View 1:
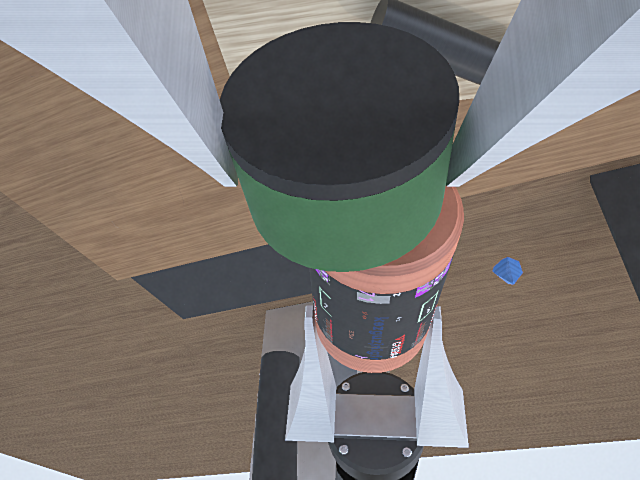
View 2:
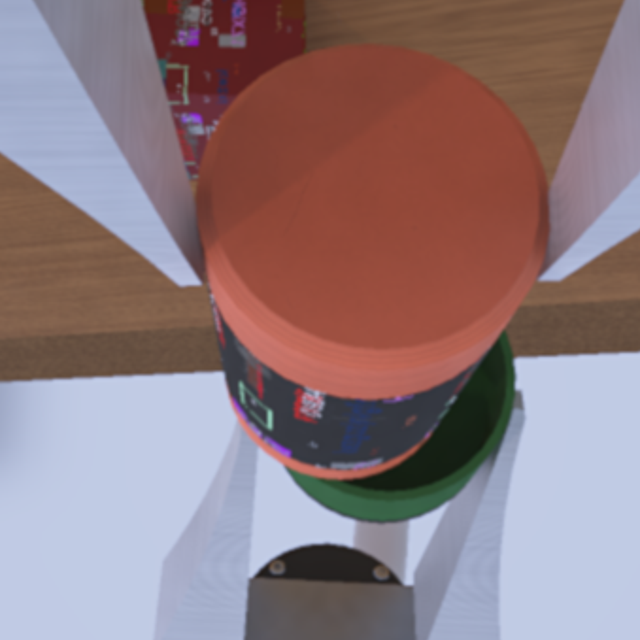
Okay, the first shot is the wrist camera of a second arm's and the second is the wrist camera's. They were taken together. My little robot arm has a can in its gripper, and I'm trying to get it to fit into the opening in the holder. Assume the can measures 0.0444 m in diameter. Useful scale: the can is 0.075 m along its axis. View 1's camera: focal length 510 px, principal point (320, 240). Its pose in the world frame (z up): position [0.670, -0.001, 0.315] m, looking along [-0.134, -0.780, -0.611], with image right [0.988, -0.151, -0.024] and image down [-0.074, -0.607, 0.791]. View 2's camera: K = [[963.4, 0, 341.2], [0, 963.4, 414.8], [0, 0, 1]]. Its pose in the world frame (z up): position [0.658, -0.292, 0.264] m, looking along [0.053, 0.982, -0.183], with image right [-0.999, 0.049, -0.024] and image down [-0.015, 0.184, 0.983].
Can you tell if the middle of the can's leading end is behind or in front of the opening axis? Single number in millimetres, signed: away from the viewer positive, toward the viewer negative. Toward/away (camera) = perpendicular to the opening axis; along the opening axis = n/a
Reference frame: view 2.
-2.0
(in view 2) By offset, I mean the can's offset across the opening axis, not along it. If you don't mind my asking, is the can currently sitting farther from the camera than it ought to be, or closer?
closer
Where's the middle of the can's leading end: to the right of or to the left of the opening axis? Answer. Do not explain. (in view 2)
left
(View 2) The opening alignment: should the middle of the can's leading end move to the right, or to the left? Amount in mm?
10.2 mm right
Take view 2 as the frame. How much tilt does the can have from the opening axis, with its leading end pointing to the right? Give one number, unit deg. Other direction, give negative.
-3
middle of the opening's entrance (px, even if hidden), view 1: (344, 188)
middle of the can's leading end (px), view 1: (383, 203)
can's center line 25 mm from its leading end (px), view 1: (378, 252)
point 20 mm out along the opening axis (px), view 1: (348, 231)
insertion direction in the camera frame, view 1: [-0.10, -0.56, -0.82]
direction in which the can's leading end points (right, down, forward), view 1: [-0.04, -0.56, -0.83]
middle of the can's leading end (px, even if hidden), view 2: (337, 370)
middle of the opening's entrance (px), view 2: (388, 374)
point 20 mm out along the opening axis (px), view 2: (394, 343)
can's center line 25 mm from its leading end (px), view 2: (347, 328)
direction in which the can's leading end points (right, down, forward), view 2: [-0.07, 0.24, 0.97]
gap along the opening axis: 5.6 mm
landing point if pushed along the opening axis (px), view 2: (337, 378)
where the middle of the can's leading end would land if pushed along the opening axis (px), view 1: (383, 190)
